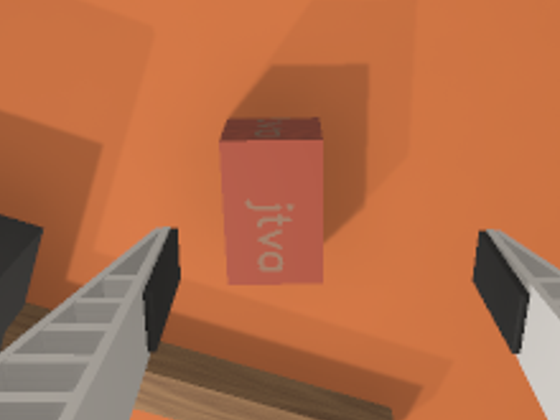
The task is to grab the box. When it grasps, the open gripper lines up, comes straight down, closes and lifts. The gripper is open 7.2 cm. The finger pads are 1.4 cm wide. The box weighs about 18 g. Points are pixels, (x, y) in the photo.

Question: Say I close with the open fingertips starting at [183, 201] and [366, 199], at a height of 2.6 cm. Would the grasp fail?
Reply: No
